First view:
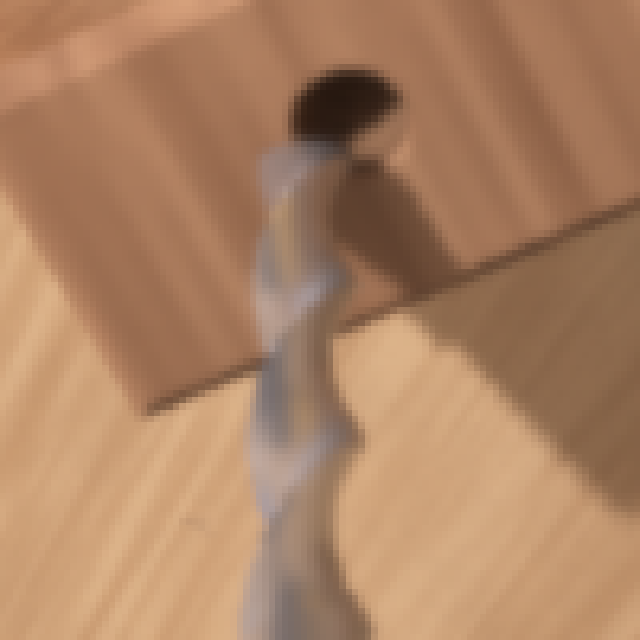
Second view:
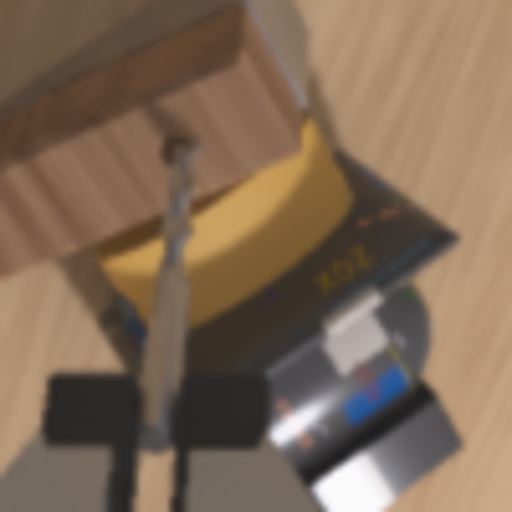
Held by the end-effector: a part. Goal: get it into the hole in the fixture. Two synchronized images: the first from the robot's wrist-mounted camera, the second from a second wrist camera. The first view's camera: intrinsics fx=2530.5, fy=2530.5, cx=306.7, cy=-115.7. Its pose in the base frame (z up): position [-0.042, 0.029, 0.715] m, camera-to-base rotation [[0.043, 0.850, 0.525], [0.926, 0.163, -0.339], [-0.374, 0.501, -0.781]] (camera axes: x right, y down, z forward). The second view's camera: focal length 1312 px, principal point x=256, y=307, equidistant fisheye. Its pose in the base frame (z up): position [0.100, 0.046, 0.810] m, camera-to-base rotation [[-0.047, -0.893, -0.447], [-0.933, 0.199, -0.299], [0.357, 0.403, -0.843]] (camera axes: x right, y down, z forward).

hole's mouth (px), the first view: x=351, y=125
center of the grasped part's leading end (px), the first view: x=307, y=161
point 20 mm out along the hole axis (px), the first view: x=359, y=349
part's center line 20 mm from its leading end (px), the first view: x=307, y=392
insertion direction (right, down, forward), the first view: [0.00, -0.36, 0.93]
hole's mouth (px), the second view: x=175, y=153
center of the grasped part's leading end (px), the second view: x=188, y=147
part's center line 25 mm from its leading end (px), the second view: x=177, y=239
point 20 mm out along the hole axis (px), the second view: x=166, y=225
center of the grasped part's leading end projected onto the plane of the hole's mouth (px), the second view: x=189, y=145
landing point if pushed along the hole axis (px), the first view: x=307, y=153
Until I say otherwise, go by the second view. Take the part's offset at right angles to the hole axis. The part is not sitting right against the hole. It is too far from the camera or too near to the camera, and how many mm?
Too near to the camera, by 1.8 mm.
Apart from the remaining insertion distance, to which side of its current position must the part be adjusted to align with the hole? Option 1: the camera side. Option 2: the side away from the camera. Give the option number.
2
